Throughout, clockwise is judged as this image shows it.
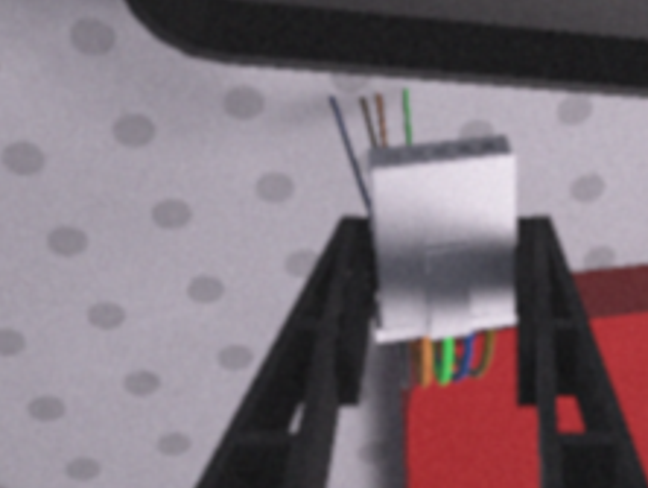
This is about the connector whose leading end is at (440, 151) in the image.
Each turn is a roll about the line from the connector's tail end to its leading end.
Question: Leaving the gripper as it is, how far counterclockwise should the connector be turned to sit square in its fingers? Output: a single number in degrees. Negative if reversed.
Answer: -11
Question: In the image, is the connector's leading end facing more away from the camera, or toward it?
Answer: Toward
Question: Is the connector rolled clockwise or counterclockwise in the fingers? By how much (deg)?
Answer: Counterclockwise, 11°
